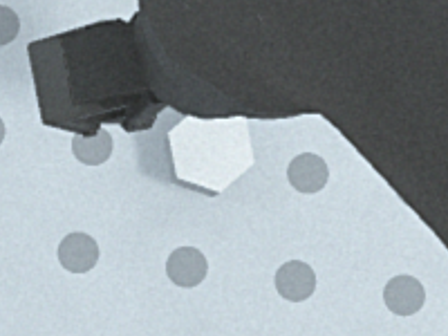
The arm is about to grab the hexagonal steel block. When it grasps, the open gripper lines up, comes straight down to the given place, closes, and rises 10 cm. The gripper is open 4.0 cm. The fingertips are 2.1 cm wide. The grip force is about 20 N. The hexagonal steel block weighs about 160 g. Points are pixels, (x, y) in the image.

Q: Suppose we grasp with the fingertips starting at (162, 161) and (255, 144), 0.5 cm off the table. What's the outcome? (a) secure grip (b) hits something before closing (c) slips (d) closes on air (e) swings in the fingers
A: a
